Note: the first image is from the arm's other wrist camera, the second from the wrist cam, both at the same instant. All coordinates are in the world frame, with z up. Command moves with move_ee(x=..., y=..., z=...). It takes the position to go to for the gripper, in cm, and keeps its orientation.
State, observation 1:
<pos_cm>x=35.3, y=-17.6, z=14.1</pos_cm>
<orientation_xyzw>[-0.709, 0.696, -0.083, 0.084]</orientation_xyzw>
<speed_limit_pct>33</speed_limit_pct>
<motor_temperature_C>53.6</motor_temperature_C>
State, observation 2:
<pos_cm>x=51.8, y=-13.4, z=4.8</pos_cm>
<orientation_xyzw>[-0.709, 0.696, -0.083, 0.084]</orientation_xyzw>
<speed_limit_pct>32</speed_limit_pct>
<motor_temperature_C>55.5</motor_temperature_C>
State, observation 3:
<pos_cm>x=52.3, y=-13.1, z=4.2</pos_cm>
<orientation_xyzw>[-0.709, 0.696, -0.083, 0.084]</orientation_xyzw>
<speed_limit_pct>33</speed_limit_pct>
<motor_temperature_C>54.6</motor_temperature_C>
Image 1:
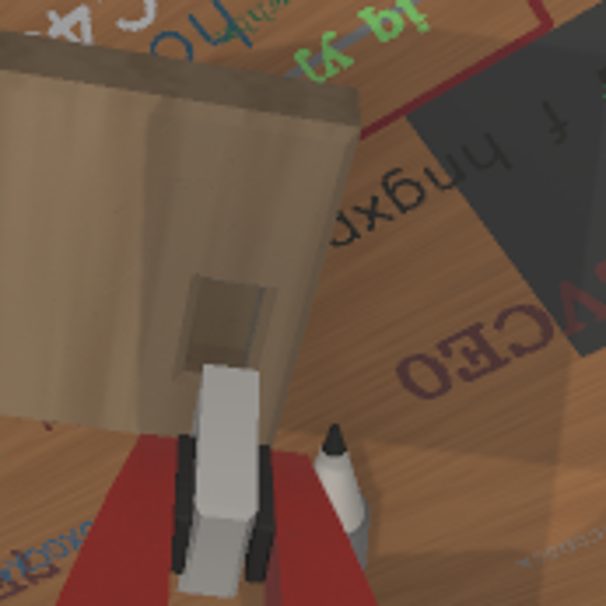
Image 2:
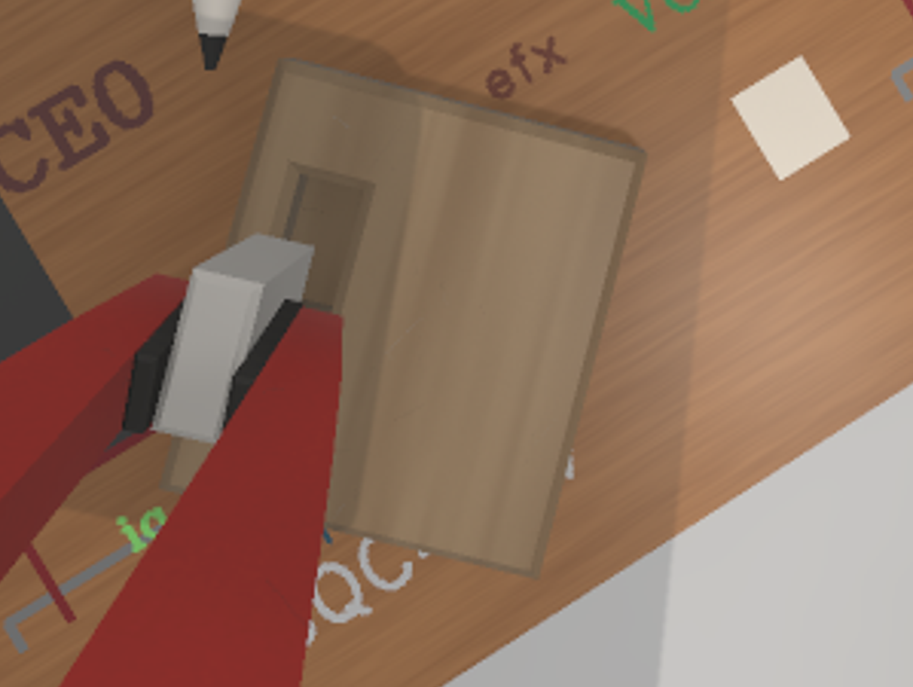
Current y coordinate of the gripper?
-13.1

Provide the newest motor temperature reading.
54.6 C
